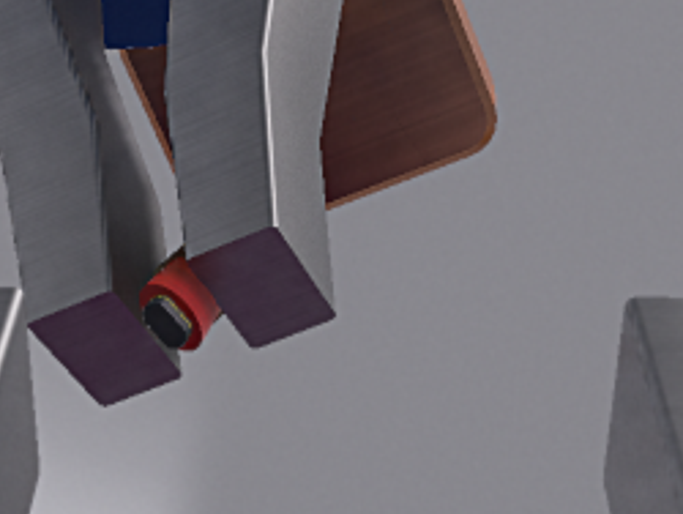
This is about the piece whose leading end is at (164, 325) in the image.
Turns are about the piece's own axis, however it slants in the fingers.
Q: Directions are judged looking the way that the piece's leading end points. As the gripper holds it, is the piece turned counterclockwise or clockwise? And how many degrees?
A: 18 deg clockwise
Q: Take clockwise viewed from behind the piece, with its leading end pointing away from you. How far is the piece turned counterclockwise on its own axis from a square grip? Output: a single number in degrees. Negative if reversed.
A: -18
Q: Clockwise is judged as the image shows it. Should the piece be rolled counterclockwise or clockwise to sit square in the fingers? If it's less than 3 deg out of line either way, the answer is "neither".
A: Clockwise
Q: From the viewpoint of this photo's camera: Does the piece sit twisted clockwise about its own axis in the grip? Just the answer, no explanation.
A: No
